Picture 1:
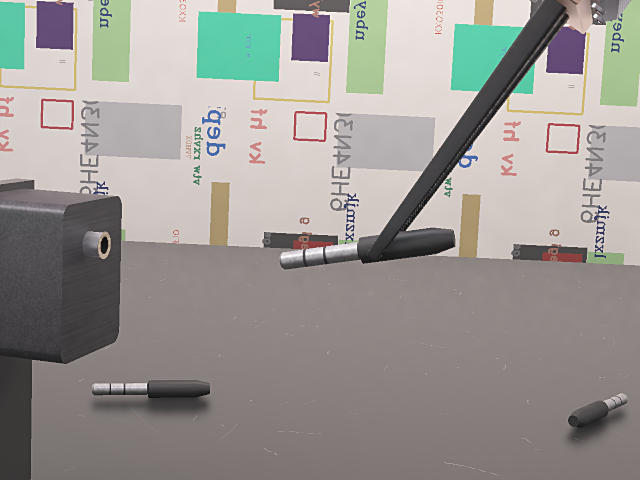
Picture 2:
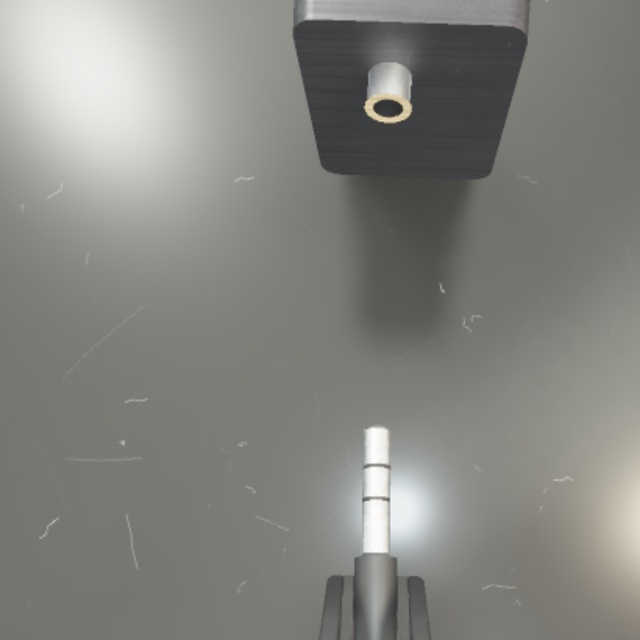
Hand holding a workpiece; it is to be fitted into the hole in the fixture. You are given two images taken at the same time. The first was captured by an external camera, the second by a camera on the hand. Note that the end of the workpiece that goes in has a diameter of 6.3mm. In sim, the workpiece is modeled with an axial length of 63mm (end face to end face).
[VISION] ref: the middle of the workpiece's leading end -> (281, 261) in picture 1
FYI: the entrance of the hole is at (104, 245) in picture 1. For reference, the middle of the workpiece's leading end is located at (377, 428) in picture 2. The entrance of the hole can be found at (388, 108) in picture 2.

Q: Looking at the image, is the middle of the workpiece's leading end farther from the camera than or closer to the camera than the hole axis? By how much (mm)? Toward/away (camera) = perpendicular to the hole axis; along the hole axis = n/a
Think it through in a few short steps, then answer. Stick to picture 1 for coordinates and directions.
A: Picture 1: tip at (281, 261), hole at (104, 245)
Picture 2: tip at (377, 428), hole at (388, 108)
Let g be the gap along the axis, d the offset away from picture 1's camera, and s the offset downward in picture 1
s ≈ -0.2 mm
In picture 1 it looks 63.1 mm out along the axis: 0.9 g + 0.45 d = 63.1
In picture 2 it looks 1.4 mm across the axis (right is positive): 0.99 d - 0.12 s = 1.4
Solving: g = 69.4 mm, d = 1.4 mm
So: farther, 1.4 mm
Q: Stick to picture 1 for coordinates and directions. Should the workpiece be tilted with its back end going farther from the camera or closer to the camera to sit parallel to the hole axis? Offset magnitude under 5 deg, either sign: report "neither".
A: neither
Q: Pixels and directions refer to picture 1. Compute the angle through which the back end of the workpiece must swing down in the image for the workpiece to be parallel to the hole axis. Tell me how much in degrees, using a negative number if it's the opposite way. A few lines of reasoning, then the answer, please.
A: Tip at (281, 261)
50 mm back along its center line: (417, 243)
If it were straight, that would be at (417, 274)
The difference has a component of 30.9 px up in the image
At about 2.86 px/mm, that's 30.9 / 2.86 = 10.8 mm
Its back end leans asin(10.8 / 50) = 12° that way, so its tip points down in the image
So: 12
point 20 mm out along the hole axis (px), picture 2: (383, 202)
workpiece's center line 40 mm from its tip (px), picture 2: (375, 603)
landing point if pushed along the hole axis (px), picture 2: (394, 108)
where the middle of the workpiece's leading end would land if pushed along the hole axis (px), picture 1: (106, 244)
